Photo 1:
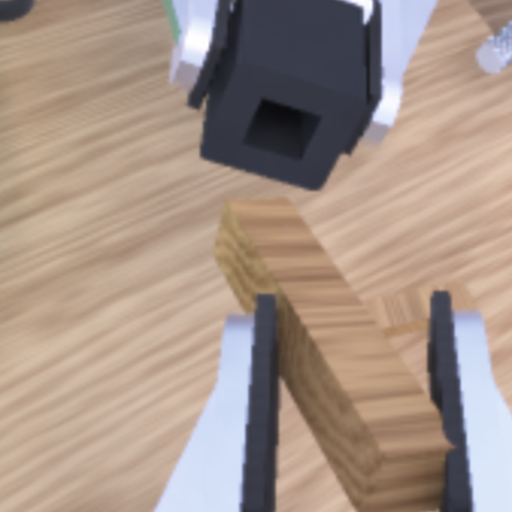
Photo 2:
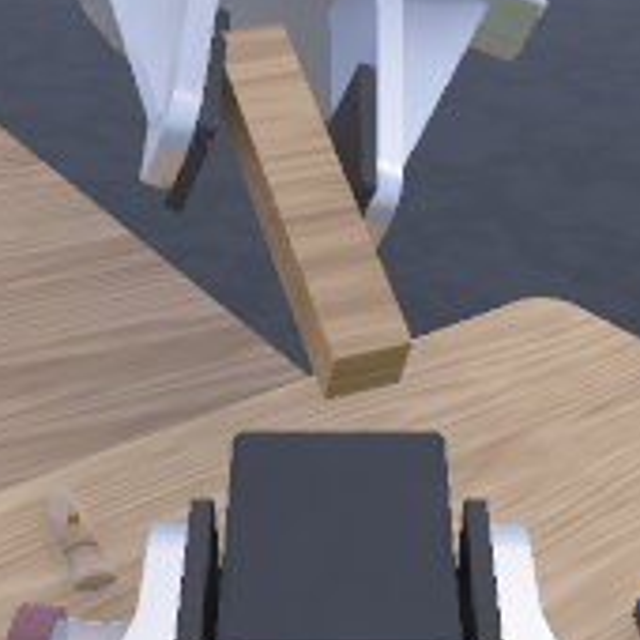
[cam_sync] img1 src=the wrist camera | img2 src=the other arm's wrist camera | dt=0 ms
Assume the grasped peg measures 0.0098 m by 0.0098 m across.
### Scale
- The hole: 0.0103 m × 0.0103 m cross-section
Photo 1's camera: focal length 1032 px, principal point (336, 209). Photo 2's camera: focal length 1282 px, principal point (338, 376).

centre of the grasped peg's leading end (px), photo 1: (250, 226)
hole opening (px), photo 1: (281, 130)
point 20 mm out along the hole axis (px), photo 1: (276, 219)
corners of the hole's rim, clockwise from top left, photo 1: (261, 97), (322, 116), (300, 160), (241, 143)
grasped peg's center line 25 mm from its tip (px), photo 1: (316, 331)
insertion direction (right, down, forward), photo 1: [0.00, -0.71, 0.71]
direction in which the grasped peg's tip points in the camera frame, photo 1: [-0.40, -0.53, 0.75]
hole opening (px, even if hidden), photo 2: (338, 500)
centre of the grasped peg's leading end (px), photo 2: (367, 371)
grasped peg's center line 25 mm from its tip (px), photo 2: (304, 208)
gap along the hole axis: 21.4 mm
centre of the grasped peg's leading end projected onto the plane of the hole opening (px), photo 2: (371, 509)
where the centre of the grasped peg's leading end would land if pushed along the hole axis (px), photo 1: (257, 130)

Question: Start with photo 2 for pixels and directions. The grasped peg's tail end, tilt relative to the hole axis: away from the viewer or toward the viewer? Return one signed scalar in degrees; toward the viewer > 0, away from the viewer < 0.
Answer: 18

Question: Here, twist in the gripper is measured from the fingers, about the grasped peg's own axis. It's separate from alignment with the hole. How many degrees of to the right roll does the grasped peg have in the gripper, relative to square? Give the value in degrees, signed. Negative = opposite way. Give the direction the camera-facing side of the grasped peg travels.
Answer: -17

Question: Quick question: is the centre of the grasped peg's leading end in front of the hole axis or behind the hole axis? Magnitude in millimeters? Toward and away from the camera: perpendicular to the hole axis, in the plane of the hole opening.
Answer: 1.6 mm behind

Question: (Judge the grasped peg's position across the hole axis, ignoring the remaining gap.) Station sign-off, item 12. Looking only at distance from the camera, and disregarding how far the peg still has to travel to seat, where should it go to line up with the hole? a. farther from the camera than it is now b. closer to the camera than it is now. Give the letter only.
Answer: b

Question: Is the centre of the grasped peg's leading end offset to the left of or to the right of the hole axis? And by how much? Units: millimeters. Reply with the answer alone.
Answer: 3.5 mm right

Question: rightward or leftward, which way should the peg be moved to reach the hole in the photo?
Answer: leftward
